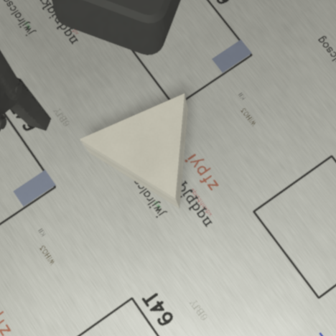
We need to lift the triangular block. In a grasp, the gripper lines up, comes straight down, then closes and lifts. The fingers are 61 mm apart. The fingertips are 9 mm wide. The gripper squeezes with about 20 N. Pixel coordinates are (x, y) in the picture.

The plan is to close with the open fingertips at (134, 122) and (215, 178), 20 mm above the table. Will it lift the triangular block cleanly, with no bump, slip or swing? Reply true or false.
false
